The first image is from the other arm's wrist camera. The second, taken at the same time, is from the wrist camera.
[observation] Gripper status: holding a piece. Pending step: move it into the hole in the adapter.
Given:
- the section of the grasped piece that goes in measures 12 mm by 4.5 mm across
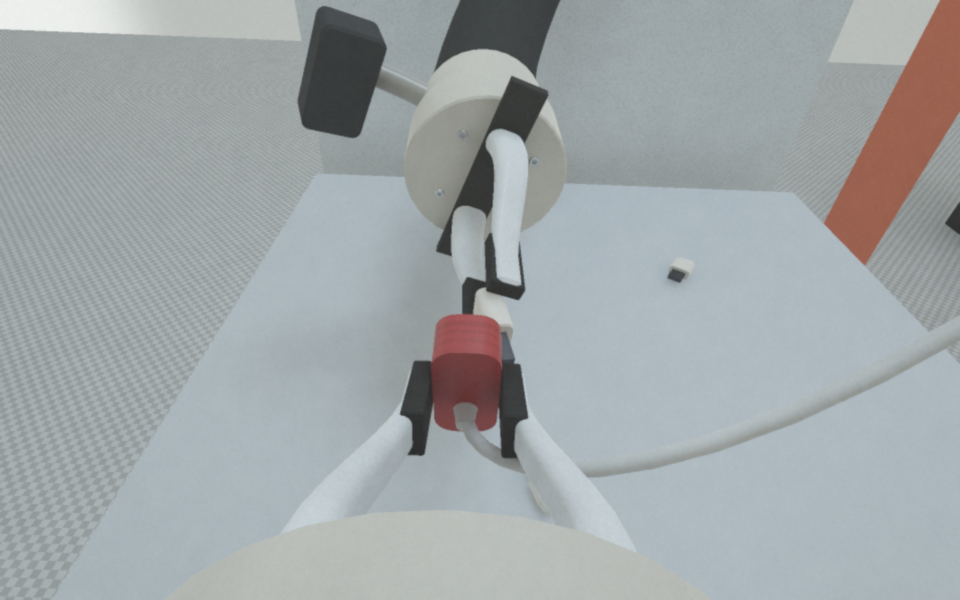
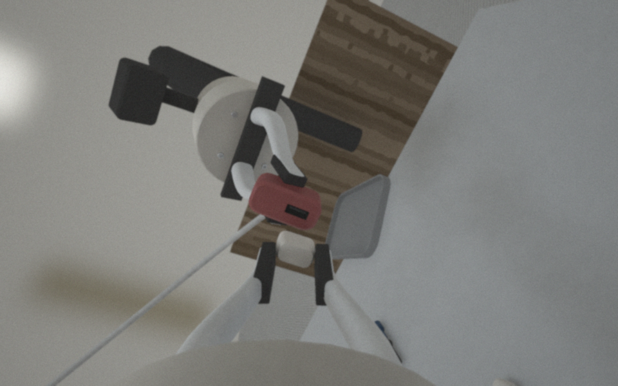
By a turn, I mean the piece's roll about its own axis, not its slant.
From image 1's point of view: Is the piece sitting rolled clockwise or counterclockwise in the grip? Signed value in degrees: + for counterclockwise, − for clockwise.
16.7

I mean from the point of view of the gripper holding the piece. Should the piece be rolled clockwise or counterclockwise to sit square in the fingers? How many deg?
counterclockwise, 16.7 deg

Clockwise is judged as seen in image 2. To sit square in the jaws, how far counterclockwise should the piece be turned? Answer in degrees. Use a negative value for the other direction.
16.7
